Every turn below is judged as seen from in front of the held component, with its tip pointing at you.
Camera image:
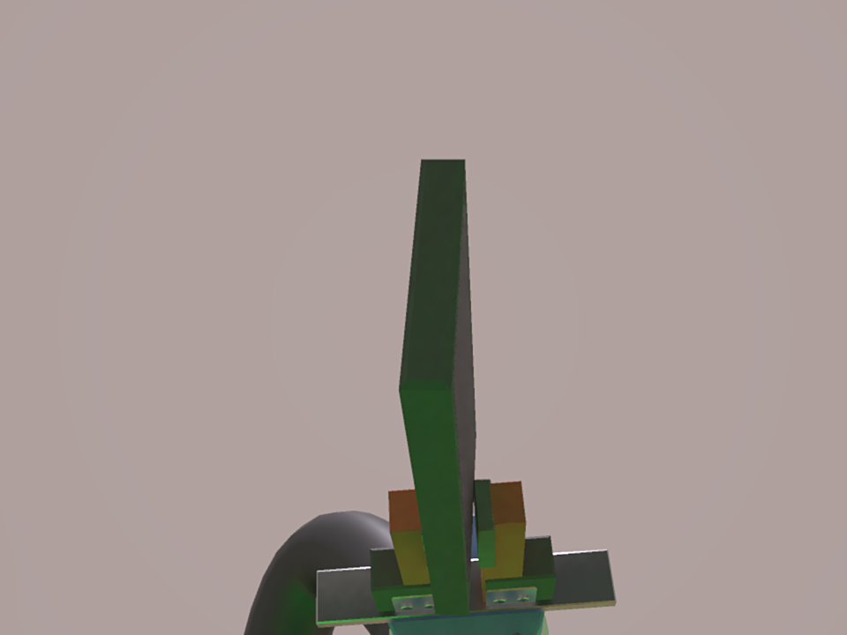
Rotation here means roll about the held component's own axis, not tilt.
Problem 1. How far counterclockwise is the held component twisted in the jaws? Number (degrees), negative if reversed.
-7
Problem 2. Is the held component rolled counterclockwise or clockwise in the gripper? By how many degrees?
Clockwise, 7°
